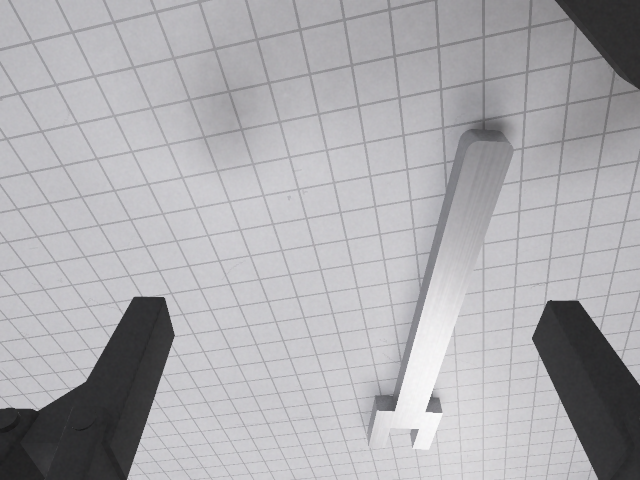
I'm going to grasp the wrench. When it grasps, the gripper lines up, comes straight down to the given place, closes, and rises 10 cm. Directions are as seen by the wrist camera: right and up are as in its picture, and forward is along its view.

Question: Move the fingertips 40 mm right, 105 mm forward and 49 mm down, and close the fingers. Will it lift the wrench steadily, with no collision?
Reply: Yes.

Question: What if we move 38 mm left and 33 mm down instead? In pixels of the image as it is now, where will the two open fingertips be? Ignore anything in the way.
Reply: (26, 442) and (396, 445)

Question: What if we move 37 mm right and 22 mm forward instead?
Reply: (310, 306) and (625, 308)

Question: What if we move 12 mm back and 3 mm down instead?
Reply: (154, 337) and (561, 340)

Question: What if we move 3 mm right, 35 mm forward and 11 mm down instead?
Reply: (212, 331) and (500, 333)

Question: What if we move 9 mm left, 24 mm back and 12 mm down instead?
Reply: (94, 393) and (552, 397)

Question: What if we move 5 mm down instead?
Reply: (170, 337) and (539, 340)
